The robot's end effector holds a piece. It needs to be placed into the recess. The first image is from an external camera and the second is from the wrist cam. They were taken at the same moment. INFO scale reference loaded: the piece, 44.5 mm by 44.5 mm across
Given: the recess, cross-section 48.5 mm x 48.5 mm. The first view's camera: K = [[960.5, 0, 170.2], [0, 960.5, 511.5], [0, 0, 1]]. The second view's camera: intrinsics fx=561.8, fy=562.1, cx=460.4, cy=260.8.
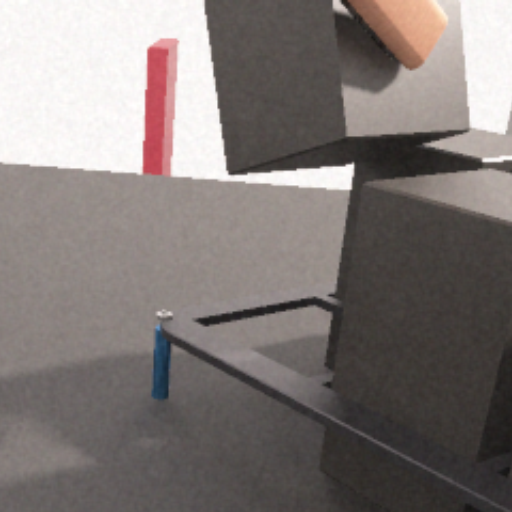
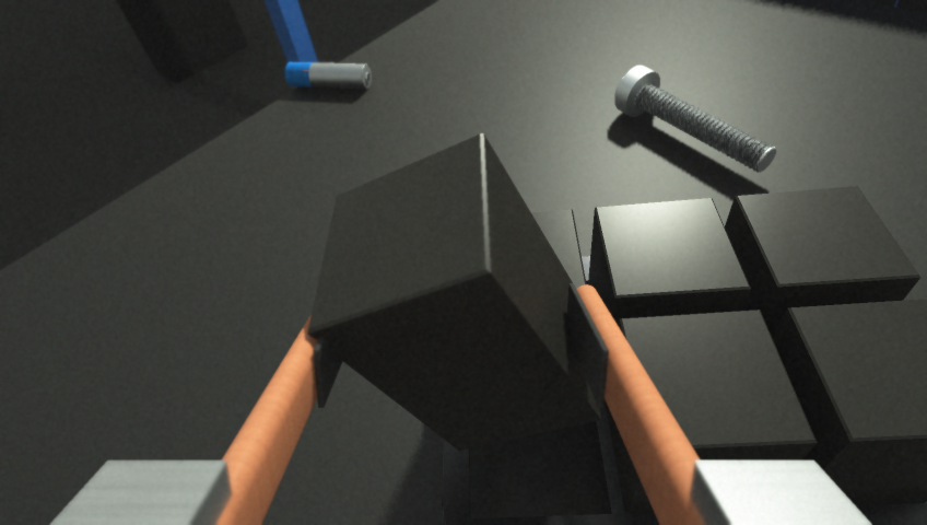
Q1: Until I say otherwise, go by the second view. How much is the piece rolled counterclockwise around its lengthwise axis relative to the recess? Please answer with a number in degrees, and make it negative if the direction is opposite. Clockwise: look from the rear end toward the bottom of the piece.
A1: 0
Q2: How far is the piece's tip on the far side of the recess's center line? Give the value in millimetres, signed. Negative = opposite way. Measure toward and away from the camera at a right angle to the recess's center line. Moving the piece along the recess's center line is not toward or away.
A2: 5.9
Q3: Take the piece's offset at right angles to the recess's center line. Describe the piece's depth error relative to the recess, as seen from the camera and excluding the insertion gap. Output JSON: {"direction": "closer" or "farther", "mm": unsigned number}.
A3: {"direction": "farther", "mm": 5.9}
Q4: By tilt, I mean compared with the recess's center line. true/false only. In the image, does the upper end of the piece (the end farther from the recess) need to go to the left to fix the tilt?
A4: false
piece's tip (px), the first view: (346, 154)
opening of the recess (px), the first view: (312, 332)
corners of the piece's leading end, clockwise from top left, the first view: (230, 175), (347, 140), (466, 132), (344, 165)
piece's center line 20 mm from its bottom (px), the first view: (337, 73)
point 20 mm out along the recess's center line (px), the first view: (321, 262)
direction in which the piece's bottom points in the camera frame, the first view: [0.16, 0.96, 0.22]
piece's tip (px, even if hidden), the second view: (522, 369)
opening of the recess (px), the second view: (534, 447)
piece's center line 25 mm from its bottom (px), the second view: (488, 330)
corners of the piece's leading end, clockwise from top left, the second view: (461, 331), (577, 296), (599, 419), (462, 449)
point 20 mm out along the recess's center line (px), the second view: (532, 424)
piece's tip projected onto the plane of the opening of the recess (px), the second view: (526, 432)
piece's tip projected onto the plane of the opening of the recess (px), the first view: (321, 327)
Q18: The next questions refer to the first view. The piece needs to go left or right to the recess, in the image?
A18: Left
